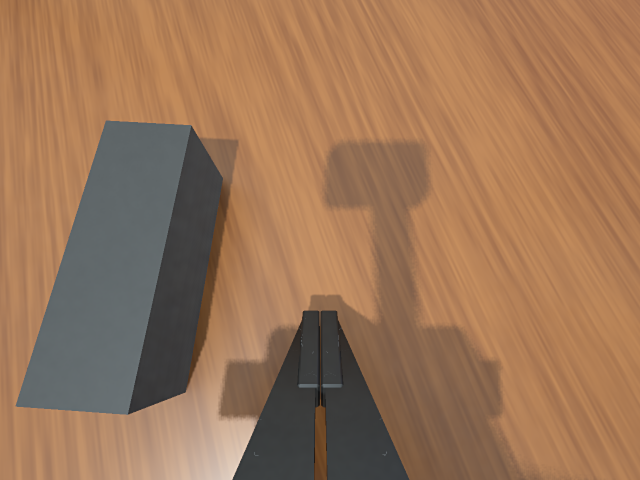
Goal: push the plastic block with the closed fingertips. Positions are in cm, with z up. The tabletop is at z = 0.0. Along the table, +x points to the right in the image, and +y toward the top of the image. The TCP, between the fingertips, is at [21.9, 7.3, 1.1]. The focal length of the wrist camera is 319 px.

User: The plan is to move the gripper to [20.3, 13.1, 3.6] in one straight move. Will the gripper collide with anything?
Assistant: No.
